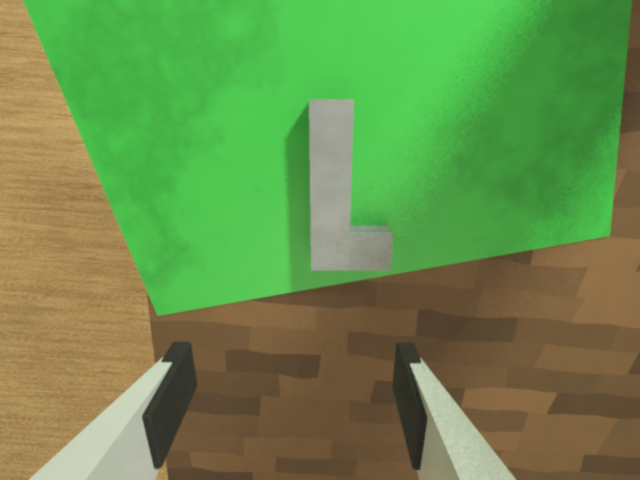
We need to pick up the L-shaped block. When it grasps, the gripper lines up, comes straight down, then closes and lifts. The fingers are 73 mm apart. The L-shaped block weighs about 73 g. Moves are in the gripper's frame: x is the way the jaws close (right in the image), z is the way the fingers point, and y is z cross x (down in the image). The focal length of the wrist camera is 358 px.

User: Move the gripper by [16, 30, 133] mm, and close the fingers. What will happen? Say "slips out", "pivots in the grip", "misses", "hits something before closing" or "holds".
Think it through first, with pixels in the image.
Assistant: Open fingertips: [280, 274] and [378, 275]
Their height above the table: 14 mm
Way in: a finger hits the L-shaped block at [389, 270].
Answer: hits something before closing
